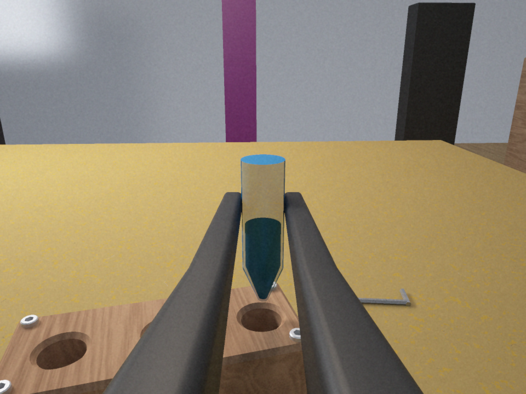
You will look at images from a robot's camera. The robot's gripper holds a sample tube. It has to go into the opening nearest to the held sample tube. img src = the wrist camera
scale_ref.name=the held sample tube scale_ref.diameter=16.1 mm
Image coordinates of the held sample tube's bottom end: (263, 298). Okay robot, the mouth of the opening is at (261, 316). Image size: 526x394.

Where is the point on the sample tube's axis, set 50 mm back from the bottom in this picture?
(263, 180)
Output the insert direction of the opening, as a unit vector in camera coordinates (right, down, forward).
[0.00, 0.95, 0.32]
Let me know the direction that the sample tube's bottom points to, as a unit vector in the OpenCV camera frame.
[0.00, 0.95, 0.32]
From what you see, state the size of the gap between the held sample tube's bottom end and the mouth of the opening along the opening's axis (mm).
7.5 mm
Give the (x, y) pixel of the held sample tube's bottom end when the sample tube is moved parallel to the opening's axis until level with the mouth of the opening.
(263, 314)
